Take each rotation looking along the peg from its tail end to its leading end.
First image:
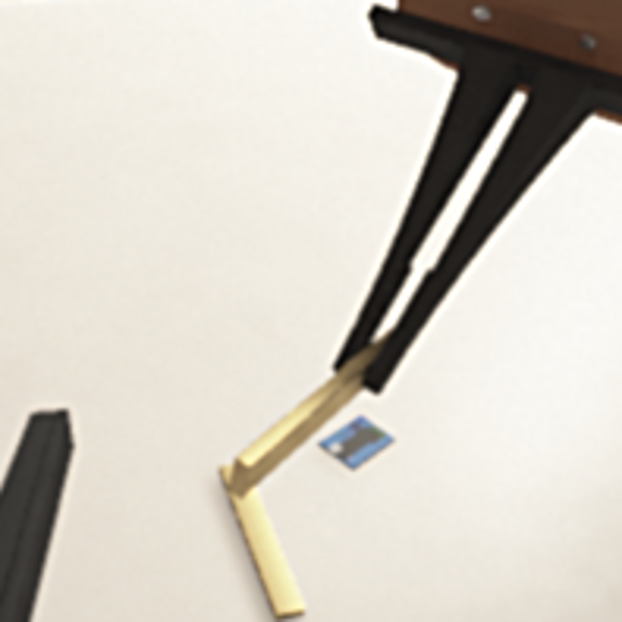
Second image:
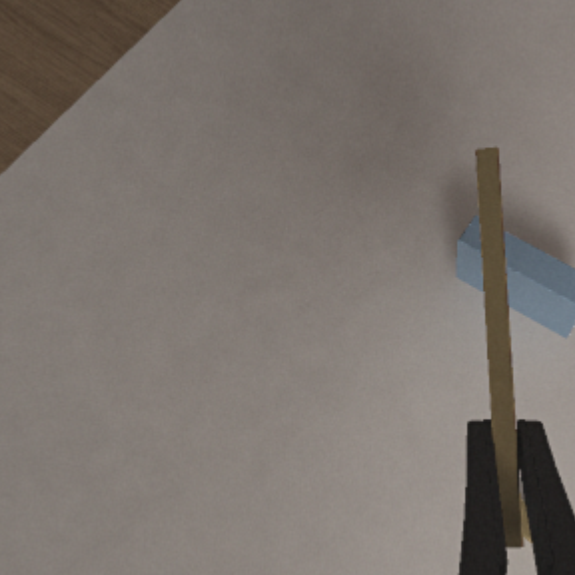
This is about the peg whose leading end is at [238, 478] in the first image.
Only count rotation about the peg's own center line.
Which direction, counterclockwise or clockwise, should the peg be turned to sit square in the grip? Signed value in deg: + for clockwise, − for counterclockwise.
6.2
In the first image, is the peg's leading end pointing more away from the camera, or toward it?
Toward
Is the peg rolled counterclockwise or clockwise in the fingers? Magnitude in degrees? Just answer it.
Counterclockwise, 6.2°
